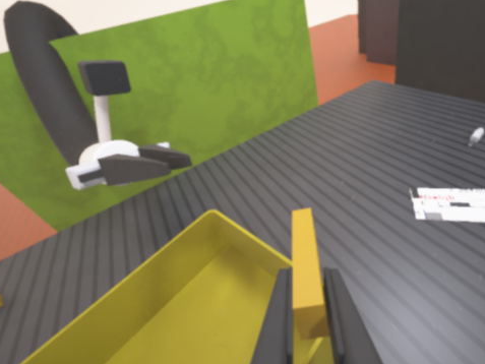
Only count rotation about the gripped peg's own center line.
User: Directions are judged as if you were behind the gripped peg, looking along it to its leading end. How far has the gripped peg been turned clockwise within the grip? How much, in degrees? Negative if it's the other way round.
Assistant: -11
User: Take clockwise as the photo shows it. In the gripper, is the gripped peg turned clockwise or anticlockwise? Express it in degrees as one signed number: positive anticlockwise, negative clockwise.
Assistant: 11
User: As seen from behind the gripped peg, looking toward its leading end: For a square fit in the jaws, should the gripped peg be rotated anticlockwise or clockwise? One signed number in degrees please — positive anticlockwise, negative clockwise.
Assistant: -11
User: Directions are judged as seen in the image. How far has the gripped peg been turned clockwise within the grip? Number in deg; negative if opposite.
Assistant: -11
